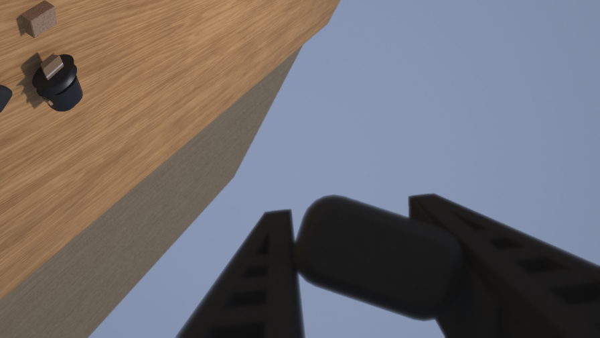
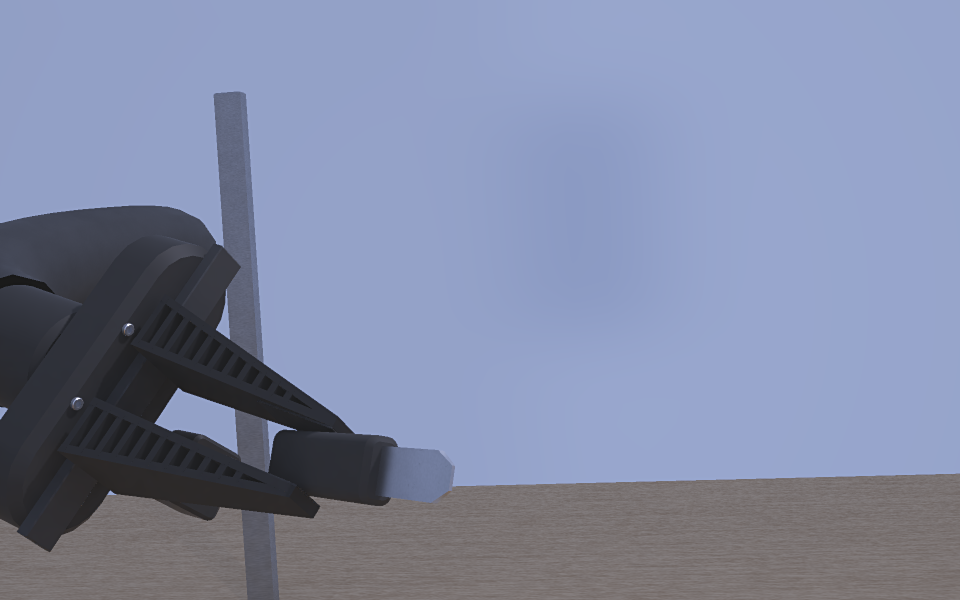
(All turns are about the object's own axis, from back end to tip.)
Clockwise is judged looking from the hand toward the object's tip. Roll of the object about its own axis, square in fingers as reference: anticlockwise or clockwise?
Clockwise
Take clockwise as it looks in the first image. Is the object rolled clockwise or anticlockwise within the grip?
Clockwise
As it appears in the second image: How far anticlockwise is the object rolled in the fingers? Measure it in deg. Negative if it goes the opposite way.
24
